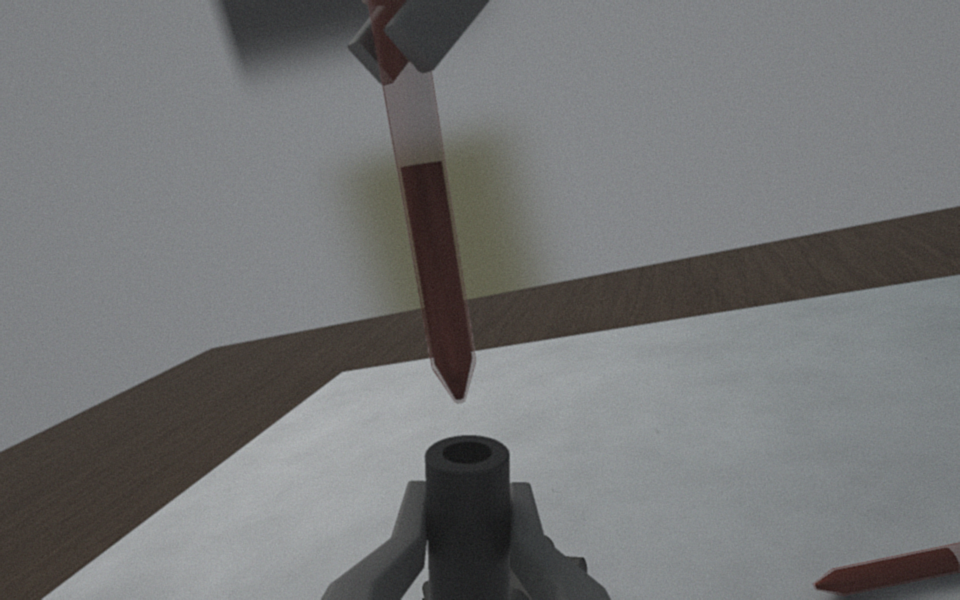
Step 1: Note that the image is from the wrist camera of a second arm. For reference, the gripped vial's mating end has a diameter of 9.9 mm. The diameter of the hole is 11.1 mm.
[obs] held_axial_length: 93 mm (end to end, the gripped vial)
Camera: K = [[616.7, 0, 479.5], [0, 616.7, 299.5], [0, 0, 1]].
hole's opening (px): (467, 452)
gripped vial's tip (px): (460, 401)
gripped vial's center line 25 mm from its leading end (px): (442, 292)
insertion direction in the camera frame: [0.01, 0.98, 0.21]
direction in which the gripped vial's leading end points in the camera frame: [0.14, 0.96, 0.26]
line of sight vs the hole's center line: 64 deg
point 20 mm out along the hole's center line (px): (465, 367)
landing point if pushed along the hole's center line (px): (461, 451)
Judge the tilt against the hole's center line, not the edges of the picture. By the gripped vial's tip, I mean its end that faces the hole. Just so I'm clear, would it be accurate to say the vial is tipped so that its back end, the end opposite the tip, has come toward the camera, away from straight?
Yes
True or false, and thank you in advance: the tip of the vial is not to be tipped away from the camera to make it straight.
True
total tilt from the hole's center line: 8 deg
